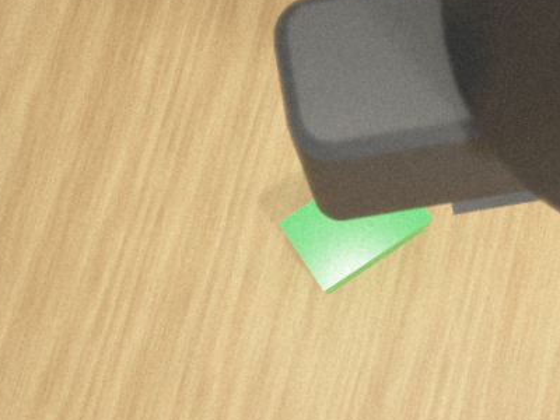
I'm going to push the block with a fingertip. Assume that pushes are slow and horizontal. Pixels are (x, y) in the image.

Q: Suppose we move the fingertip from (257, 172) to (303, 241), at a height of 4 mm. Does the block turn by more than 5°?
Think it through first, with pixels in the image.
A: In the image, it goes mostly down.
The center of mass is at (355, 226). Projected to the push's height, it's at (356, 231).
The push's line passes left of the center of mass.
Pushing down, left of the center of mass, turns it counterclockwise.
Answer: Yes
